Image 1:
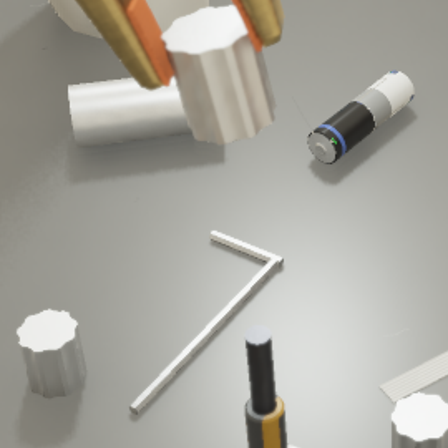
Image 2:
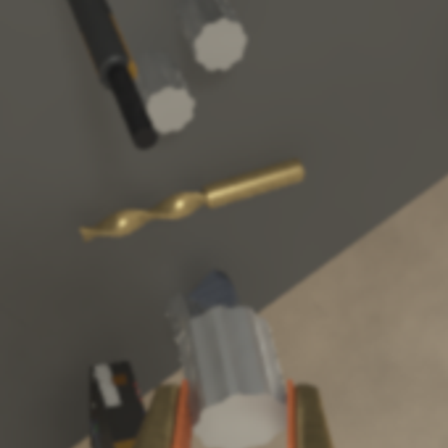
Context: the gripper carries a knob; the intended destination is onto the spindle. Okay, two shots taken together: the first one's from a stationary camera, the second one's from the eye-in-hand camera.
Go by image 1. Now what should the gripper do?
Tilt the knob's back end 9 deg right and 5 deg toward the camera, pivoting on its leading end. Shift the knob 1.1 mm right and 0.8 mm toward the camera. Then push it straight on.
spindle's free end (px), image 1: (257, 334)
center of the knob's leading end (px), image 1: (233, 120)
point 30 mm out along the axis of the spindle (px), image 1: (249, 235)
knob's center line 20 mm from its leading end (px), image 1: (209, 33)
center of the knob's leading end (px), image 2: (224, 336)
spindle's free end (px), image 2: (145, 139)
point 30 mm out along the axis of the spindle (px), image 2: (184, 229)
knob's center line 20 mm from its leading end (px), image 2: (241, 419)
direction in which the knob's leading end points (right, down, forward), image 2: [-0.20, -0.81, 0.55]
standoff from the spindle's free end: 60.0 mm
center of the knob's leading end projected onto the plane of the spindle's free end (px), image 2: (140, 137)
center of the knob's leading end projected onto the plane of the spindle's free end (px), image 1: (253, 332)
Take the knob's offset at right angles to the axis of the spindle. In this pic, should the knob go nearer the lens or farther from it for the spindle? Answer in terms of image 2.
Farther
